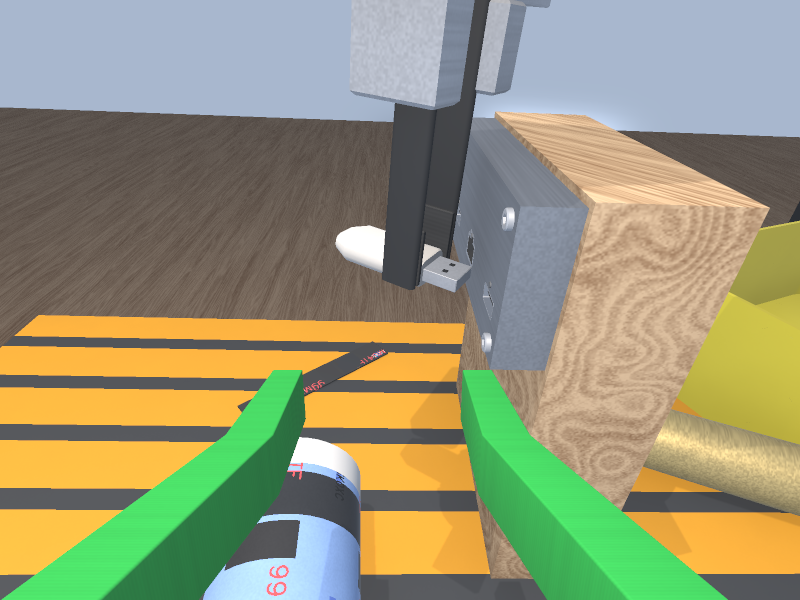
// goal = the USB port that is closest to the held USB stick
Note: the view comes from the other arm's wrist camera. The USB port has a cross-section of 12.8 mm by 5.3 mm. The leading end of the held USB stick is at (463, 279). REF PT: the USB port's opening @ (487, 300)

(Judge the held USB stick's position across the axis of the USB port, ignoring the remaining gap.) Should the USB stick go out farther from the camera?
No
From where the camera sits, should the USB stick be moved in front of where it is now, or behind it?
in front
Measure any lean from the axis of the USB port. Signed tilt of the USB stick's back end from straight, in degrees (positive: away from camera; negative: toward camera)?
+27°
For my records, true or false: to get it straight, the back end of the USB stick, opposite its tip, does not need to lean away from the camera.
True
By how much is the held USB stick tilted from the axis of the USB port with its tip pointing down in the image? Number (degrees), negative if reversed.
+18
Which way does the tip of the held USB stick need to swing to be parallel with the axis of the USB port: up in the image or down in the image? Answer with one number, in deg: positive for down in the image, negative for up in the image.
-18
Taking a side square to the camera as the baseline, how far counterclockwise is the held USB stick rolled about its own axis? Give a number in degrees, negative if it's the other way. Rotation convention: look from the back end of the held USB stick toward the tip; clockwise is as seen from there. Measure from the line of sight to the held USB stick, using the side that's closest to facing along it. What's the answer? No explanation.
-30
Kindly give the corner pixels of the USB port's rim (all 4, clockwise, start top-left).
(485, 282), (493, 304), (490, 319), (482, 296)
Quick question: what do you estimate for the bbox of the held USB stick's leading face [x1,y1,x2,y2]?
[454, 266, 472, 293]
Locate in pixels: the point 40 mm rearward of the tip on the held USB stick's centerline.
(361, 243)
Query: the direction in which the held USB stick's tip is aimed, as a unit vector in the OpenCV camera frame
[0.85, 0.34, -0.40]
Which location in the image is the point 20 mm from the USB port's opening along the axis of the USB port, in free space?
(421, 298)
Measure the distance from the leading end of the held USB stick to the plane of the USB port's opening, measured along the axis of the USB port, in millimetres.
6 mm
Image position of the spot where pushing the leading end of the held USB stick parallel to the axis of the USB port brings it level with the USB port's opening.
(481, 280)
